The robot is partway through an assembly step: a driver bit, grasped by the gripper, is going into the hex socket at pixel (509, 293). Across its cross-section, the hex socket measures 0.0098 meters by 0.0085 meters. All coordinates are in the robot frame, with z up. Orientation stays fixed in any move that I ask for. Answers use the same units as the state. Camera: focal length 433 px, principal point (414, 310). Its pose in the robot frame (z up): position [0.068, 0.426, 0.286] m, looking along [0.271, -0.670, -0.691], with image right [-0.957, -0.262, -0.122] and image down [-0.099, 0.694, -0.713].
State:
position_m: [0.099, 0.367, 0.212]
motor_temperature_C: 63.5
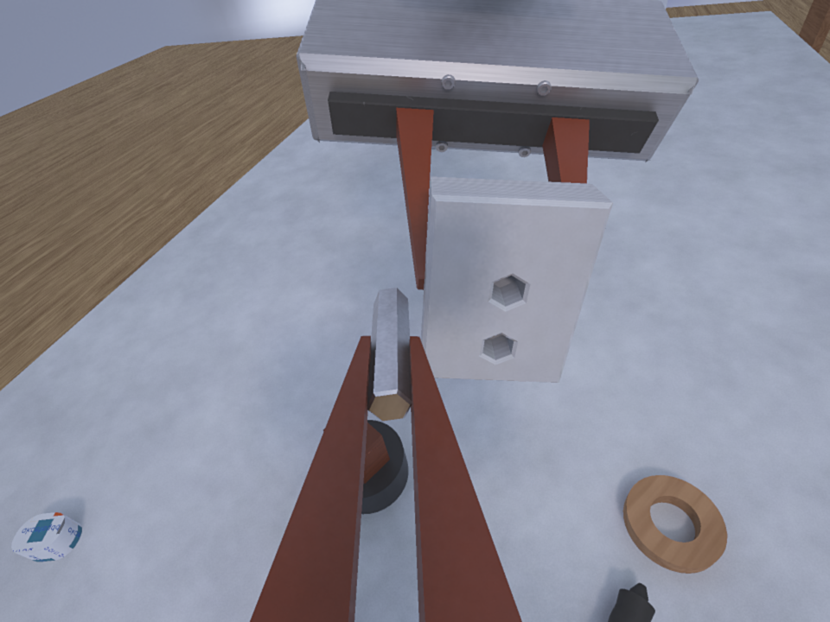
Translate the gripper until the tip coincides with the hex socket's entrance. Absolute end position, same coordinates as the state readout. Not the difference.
[0.069, 0.358, 0.210]
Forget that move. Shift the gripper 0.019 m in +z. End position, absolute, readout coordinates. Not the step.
[0.099, 0.367, 0.231]
